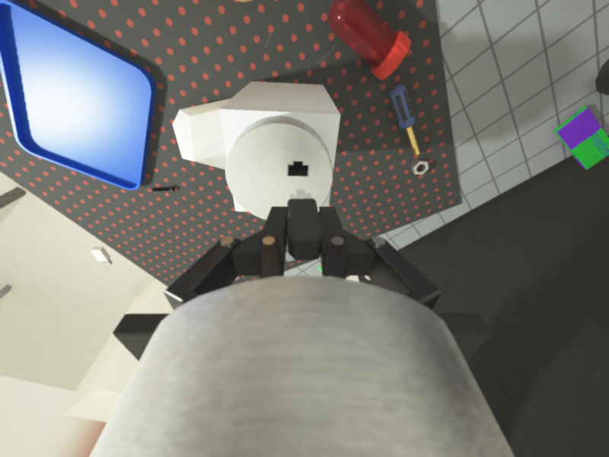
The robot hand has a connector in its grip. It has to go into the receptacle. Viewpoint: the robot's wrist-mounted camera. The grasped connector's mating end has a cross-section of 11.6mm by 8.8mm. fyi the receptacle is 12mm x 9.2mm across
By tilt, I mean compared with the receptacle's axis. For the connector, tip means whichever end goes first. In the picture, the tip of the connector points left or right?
left
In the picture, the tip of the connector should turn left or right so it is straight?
right
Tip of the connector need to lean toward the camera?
Yes
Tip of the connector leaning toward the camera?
No
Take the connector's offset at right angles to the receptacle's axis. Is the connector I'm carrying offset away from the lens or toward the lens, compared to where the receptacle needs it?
It's offset away from the lens.
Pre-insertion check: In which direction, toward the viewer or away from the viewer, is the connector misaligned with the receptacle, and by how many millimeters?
Away from the viewer, 7.7 mm
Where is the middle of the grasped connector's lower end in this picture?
[300, 198]
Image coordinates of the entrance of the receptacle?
[298, 170]
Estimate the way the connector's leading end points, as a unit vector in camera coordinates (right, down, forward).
[-0.06, -0.52, 0.85]
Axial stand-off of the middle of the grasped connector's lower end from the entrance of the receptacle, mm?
19.3 mm
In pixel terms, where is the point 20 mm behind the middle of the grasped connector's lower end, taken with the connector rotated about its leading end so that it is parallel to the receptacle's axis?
[300, 219]
